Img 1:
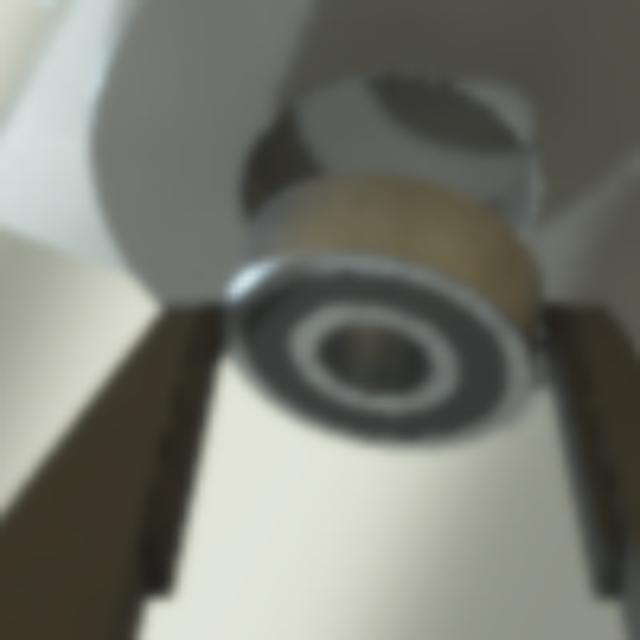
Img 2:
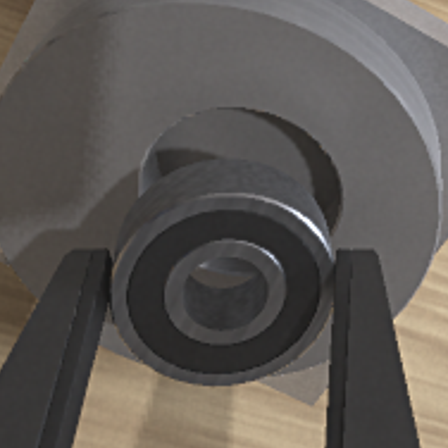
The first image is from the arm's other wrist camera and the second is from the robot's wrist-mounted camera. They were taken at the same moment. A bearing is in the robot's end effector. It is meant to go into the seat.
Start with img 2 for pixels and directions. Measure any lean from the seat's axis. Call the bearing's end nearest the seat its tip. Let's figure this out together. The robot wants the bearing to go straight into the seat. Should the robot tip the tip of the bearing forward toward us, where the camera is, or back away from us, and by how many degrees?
Forward toward us, 10 degrees.
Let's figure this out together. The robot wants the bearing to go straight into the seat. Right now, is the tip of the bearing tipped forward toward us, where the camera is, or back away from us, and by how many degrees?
Back away from us, 10 degrees.
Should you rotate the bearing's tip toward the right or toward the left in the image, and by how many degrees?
Toward the right, 9°
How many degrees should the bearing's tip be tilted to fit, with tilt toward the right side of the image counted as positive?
9°
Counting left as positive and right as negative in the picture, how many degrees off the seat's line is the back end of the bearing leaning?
-9°
